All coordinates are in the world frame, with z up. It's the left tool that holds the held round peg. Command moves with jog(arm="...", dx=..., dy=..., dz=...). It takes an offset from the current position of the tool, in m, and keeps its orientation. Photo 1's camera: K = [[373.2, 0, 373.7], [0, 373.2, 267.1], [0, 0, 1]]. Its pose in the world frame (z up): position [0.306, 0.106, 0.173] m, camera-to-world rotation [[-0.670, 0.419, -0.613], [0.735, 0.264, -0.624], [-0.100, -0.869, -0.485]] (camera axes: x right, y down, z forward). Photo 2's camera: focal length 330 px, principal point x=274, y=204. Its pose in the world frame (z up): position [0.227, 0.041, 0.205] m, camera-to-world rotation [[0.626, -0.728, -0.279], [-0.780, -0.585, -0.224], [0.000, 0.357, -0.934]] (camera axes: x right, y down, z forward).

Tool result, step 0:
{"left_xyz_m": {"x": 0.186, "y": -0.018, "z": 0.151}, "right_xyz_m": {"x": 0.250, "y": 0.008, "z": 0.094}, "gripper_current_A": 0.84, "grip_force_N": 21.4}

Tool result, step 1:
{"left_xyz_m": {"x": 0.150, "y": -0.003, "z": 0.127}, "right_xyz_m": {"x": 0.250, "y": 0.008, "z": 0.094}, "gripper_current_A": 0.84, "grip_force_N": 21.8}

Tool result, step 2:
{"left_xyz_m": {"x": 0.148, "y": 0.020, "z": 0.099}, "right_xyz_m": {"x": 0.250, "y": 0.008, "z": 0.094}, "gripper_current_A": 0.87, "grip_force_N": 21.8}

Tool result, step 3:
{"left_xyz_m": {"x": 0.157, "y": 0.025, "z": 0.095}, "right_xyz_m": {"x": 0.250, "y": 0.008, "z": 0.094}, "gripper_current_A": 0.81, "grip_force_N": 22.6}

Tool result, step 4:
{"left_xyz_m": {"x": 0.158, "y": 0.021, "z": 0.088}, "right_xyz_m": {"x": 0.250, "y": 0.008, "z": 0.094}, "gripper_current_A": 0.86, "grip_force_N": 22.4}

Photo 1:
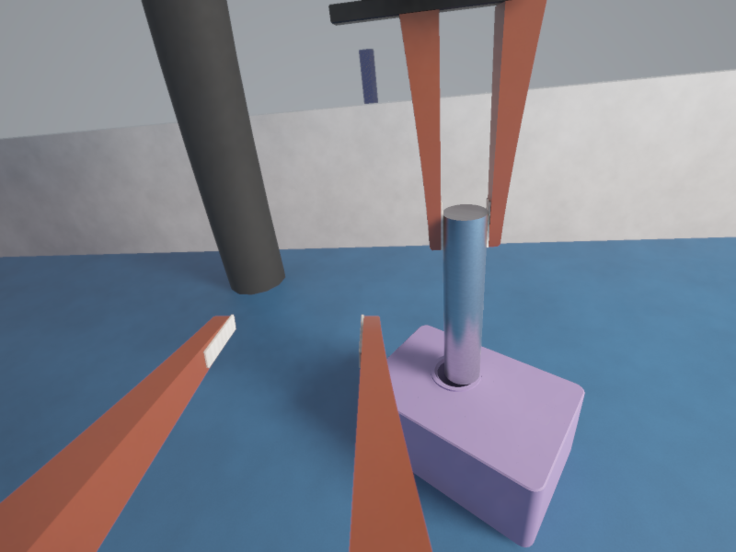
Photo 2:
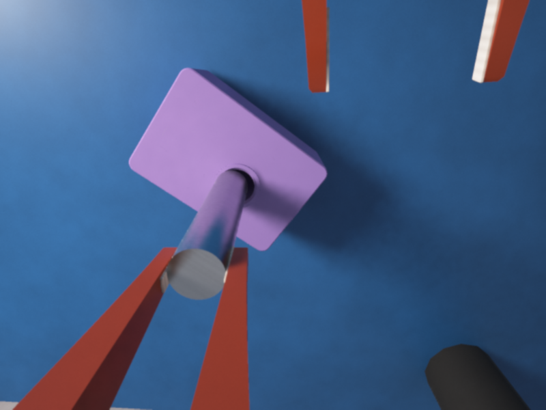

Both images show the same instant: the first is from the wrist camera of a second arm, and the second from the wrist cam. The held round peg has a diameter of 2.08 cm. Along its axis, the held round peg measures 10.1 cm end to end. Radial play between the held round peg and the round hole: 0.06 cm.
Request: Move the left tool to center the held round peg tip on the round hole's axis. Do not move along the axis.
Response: jog(arm="left", dx=0.002, dy=-0.003, dz=0.000)

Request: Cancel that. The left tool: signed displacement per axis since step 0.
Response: {"x": -0.028, "y": 0.039, "z": -0.063}
